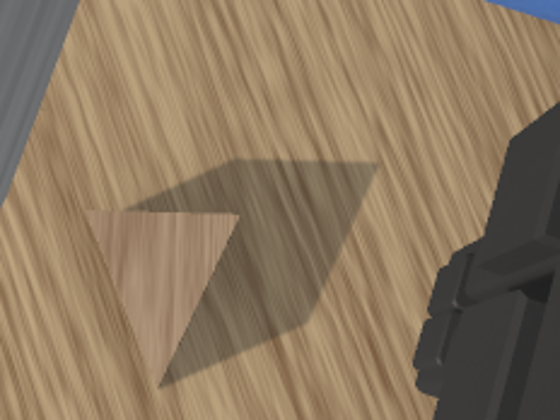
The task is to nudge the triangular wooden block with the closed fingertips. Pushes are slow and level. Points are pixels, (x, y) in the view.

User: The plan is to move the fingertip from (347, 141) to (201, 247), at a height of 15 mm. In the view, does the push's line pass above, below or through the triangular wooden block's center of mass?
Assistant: Through it

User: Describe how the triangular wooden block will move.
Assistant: It slides along with almost no turn.
